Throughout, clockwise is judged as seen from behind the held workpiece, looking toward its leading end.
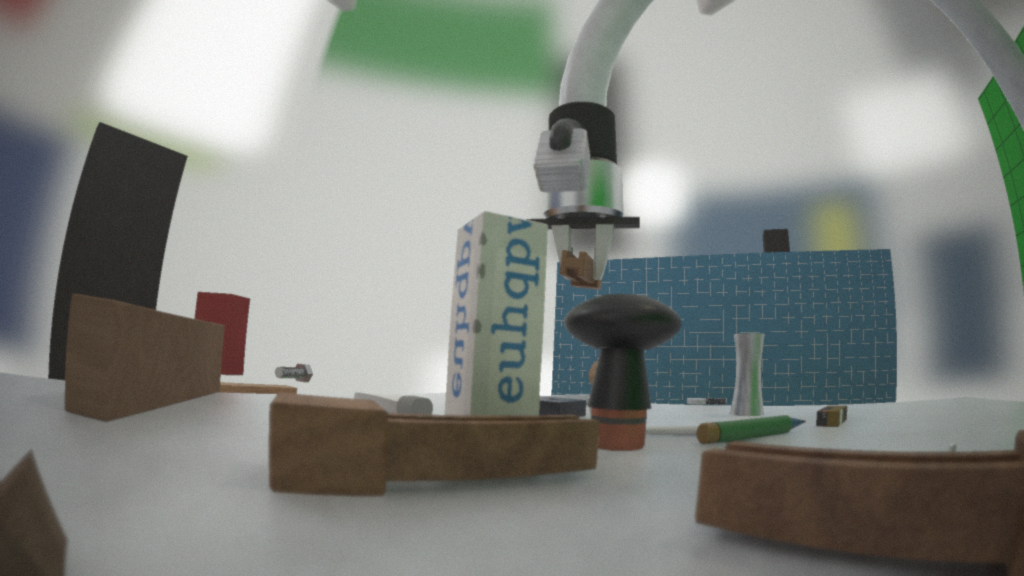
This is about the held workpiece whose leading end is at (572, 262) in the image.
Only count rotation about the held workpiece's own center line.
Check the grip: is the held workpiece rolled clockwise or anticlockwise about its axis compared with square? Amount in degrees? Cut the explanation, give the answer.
5° anticlockwise
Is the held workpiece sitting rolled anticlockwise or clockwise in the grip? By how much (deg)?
5° anticlockwise
